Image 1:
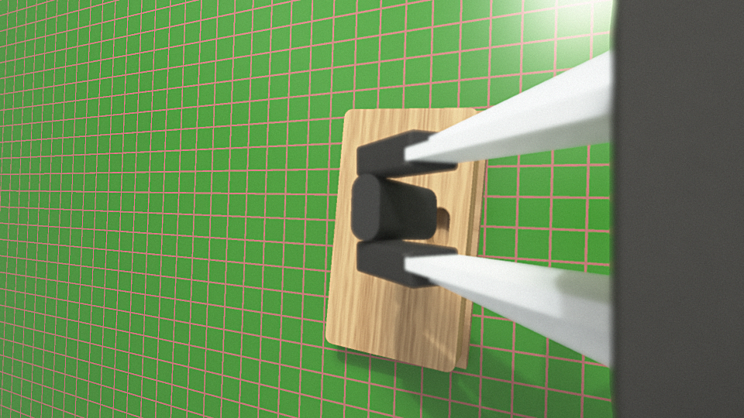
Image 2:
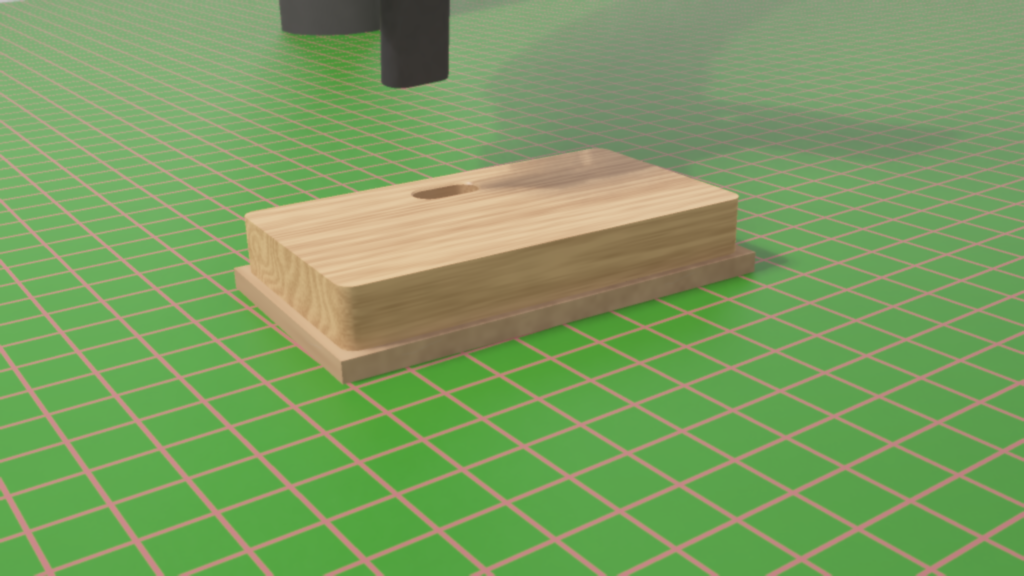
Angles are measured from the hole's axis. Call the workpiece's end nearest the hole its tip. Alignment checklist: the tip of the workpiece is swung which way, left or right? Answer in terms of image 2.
left
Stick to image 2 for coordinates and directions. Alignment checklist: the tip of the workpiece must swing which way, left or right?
right
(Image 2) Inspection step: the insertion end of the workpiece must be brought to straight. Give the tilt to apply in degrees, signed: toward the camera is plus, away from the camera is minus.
9°
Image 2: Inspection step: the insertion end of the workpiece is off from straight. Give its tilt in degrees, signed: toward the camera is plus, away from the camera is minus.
-9°
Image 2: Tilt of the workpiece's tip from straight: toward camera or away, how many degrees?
Away, 9°
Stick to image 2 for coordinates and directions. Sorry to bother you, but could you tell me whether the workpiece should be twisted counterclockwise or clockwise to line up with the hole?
Clockwise
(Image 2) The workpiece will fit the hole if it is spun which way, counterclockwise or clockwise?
clockwise
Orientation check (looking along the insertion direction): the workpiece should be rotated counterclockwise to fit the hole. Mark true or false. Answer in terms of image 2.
False
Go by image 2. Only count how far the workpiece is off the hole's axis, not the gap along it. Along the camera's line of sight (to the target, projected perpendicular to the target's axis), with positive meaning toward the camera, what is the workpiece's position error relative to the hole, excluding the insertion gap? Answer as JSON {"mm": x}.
{"mm": 1.3}
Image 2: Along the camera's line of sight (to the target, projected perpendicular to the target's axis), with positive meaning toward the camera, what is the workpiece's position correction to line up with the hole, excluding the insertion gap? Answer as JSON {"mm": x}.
{"mm": -1.3}
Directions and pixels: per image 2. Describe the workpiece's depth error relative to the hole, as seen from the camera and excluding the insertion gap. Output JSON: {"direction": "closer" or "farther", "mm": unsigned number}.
{"direction": "closer", "mm": 1.3}
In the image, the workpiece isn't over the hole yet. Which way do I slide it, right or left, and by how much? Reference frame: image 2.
Right, 6.6 mm
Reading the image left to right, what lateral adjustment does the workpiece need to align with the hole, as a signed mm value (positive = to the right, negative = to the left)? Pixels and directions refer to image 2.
+6.6 mm
